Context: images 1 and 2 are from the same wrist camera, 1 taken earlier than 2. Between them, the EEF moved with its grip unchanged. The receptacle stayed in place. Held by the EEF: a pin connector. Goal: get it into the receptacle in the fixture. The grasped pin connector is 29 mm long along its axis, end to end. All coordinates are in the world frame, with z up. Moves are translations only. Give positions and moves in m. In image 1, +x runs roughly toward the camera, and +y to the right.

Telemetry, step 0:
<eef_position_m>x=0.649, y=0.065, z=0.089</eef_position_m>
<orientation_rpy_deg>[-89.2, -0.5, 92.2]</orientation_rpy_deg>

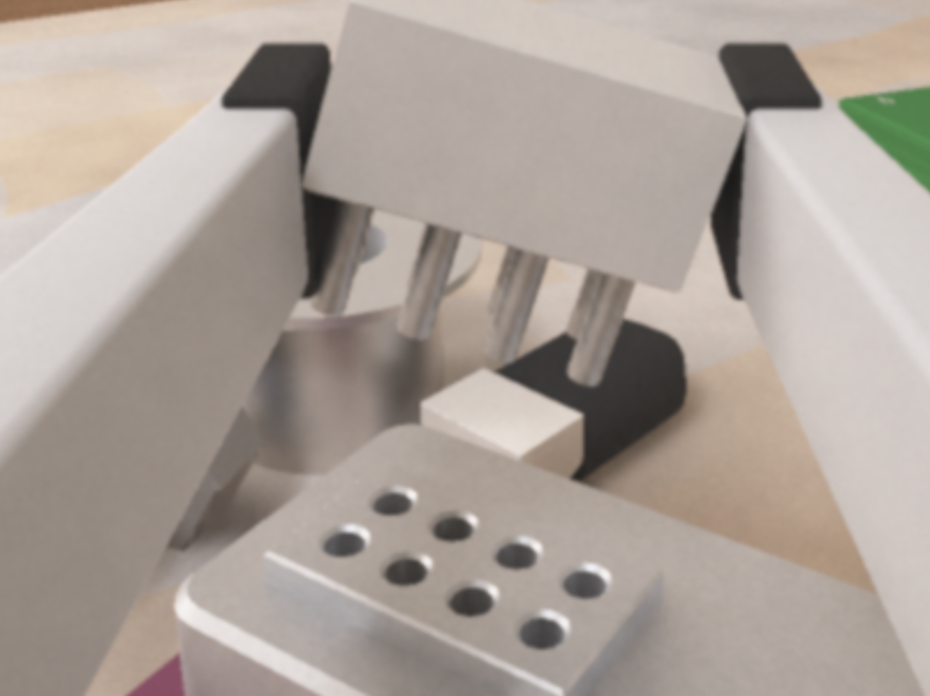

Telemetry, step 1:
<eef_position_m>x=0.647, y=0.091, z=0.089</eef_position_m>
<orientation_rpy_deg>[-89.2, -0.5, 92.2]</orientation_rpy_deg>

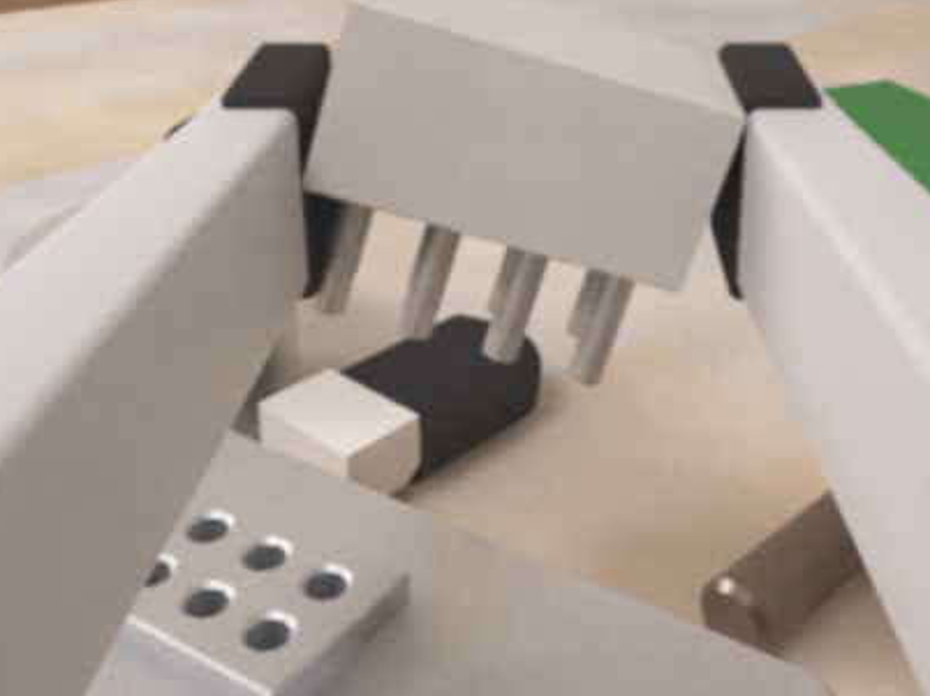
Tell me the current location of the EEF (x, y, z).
x=0.647, y=0.091, z=0.089
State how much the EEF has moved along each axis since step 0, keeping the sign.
x=-0.002, y=0.026, z=0.000
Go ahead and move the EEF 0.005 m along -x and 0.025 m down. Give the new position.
x=0.642, y=0.091, z=0.064
